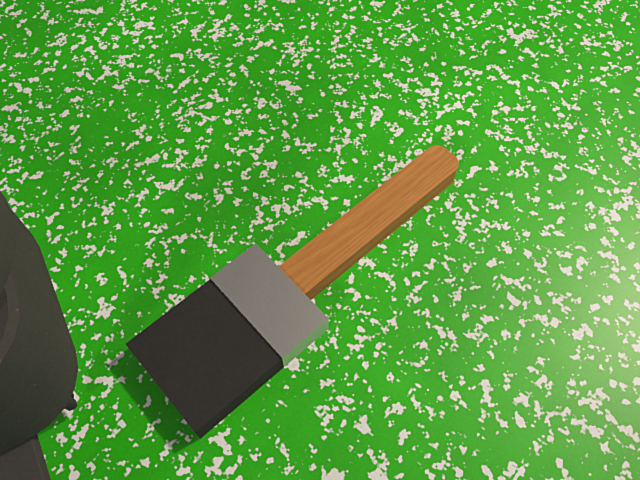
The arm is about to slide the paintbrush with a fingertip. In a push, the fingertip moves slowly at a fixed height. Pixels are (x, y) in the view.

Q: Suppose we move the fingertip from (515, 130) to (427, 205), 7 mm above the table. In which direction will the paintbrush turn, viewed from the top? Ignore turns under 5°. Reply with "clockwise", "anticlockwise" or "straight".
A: straight
